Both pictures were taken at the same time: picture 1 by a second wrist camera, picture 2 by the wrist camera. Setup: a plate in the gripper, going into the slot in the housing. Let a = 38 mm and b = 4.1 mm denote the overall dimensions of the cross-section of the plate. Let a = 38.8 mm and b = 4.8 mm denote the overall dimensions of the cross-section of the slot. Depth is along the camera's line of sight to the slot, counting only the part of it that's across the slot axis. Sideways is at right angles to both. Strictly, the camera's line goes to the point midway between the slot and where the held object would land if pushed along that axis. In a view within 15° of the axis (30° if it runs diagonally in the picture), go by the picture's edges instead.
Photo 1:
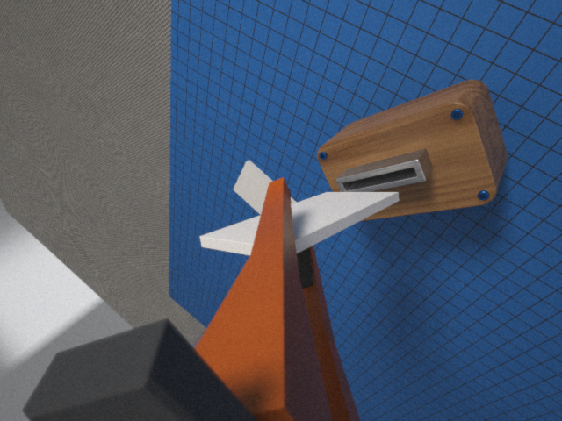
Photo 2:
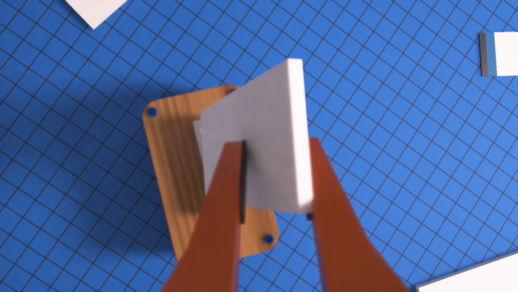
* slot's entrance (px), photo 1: (376, 180)
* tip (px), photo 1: (360, 196)
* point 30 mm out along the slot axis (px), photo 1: (350, 211)
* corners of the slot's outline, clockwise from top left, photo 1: (342, 183), (413, 167), (417, 176), (345, 191)
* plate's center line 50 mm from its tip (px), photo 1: (295, 222)
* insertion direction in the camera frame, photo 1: [0.56, -0.51, 0.66]
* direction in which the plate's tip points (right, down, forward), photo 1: [0.66, -0.23, 0.72]
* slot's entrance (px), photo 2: (215, 167)
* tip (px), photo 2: (207, 156)
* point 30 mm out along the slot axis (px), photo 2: (216, 168)
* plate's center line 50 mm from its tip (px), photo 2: (253, 145)
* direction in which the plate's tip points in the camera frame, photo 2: [-0.40, 0.09, 0.91]
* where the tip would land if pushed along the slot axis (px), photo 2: (207, 156)
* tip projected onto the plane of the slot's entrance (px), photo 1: (368, 186)
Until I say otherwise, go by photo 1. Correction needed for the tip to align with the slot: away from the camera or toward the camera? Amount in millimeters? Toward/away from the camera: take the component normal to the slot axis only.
toward, 5.9 mm
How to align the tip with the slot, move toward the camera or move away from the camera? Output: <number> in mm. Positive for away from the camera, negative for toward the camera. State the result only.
-5.9
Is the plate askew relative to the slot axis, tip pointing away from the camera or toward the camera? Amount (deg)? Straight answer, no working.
away, 10°
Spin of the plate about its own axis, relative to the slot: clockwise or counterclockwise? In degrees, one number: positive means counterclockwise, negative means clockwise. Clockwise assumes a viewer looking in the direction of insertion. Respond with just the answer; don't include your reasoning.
-10
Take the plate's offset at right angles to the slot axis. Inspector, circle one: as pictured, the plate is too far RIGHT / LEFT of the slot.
Left
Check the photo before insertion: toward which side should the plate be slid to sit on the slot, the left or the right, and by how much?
The right, 1.0 mm
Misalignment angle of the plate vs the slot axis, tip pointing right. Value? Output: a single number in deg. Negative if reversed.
14
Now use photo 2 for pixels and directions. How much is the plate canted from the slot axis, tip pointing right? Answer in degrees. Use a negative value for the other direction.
-17
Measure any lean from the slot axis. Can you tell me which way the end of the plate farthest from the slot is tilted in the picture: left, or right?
Right
